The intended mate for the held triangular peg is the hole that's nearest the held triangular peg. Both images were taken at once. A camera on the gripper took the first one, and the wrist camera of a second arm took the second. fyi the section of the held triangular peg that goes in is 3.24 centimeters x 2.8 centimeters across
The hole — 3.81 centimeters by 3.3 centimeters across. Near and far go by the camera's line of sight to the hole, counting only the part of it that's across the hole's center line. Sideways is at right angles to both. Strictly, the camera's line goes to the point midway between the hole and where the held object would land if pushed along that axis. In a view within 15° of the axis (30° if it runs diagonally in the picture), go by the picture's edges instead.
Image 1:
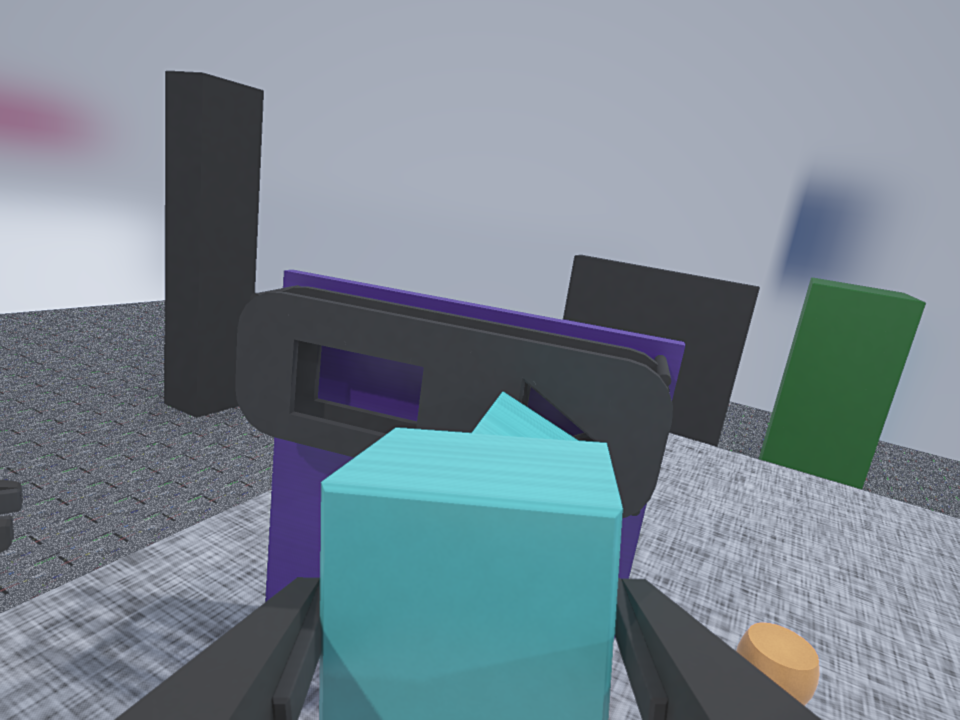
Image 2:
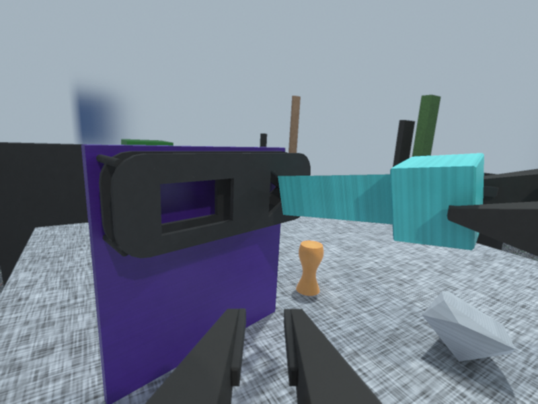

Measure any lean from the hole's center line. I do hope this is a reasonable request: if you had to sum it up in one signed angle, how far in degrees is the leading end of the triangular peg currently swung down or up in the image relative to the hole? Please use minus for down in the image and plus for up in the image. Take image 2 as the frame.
-9°

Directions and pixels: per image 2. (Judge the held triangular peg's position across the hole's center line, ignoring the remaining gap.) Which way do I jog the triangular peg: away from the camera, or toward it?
away

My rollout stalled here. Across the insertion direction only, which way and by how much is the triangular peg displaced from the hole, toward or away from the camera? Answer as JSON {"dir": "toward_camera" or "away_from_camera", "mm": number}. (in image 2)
{"dir": "toward_camera", "mm": 5.5}

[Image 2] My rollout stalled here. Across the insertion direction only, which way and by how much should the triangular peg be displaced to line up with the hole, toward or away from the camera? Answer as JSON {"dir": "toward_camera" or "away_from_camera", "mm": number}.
{"dir": "away_from_camera", "mm": 5.5}

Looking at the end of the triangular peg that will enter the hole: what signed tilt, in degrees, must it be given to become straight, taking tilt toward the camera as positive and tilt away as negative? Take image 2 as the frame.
-2°

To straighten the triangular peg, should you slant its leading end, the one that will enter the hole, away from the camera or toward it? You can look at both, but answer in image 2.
away

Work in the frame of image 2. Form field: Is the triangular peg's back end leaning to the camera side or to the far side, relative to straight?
The back end leans 2° to the far side.

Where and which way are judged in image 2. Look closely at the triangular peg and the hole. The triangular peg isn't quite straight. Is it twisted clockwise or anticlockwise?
anticlockwise

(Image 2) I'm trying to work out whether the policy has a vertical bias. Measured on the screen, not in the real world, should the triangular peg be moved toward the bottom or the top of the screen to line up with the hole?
Bottom

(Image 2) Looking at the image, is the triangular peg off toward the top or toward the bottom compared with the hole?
It's off toward the top of the image.

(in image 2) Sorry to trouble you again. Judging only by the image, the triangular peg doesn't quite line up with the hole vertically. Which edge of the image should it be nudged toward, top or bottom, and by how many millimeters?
Bottom, 1.6 mm
